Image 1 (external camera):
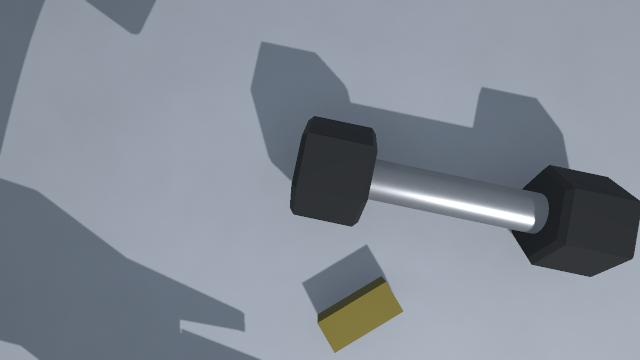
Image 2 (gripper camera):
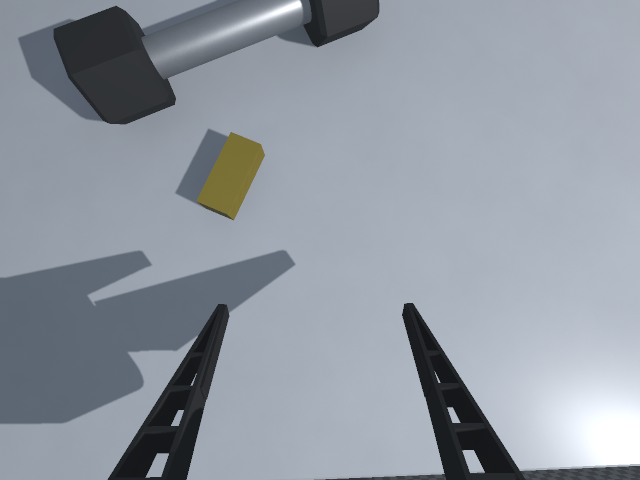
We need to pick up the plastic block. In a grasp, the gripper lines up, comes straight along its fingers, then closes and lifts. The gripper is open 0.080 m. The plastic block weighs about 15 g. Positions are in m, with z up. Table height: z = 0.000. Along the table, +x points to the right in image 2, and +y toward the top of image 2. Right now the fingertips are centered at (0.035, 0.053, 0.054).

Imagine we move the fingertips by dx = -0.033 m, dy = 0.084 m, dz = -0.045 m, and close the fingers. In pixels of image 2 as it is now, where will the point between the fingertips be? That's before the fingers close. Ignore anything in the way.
(264, 170)

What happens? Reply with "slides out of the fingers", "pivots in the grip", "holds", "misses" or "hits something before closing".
holds

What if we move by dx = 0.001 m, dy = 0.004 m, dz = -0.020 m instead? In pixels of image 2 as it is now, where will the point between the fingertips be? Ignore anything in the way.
(317, 300)
